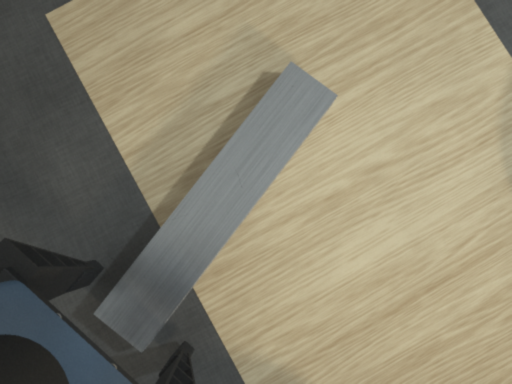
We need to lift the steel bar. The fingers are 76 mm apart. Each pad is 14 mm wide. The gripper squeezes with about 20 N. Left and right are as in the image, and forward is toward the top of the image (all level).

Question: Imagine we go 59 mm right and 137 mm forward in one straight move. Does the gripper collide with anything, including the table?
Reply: Yes
